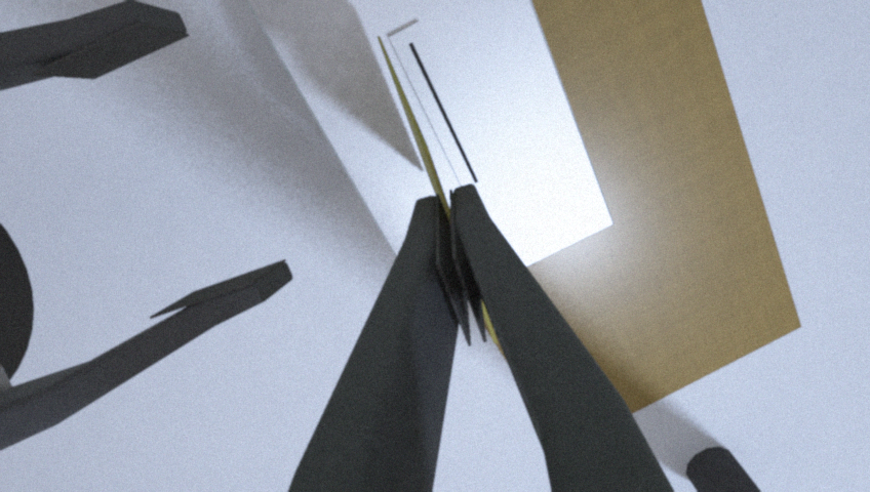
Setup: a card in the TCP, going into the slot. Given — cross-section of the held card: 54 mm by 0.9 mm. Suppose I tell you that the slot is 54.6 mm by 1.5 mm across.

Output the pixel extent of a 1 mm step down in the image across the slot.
2.9
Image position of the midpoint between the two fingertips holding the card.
[457, 229]
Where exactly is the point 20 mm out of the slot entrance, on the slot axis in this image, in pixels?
[454, 129]
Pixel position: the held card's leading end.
[407, 114]
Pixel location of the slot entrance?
[445, 116]
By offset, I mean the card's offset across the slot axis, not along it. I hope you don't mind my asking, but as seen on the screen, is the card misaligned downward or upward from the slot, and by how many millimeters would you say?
Upward, 2.6 mm
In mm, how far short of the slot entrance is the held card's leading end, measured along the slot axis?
Can't tell exactly when looking along the axis: probably 0 to 18 mm. A look from the side would settle it.
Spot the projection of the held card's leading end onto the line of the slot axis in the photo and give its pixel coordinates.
[448, 121]
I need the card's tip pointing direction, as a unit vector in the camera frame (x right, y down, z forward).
[-0.18, -0.54, 0.82]
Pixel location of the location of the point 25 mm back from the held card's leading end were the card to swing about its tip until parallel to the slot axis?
[414, 131]
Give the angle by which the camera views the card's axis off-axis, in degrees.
22
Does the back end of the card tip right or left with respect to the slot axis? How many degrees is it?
3° right
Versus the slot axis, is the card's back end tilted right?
yes
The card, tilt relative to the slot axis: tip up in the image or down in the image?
up
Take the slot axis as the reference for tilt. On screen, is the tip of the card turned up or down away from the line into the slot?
up
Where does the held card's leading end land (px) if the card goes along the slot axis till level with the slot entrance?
[405, 110]
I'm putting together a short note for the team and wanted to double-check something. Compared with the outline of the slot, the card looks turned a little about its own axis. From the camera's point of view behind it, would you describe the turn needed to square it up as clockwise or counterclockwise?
Counterclockwise
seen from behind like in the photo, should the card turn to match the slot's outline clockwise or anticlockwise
anticlockwise
